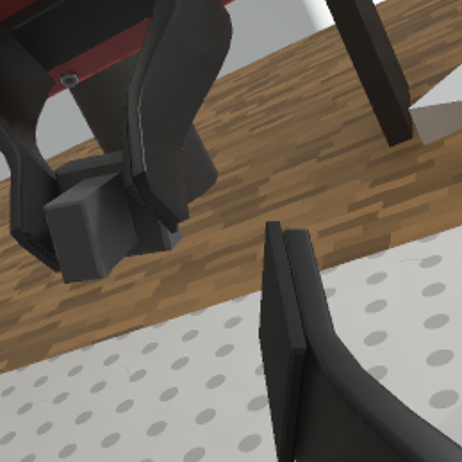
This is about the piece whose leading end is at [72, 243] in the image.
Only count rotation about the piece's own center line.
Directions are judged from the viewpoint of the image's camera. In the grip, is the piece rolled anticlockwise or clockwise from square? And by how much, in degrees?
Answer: 13° clockwise
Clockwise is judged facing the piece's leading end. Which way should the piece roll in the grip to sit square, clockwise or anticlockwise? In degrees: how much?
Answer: 13° anticlockwise
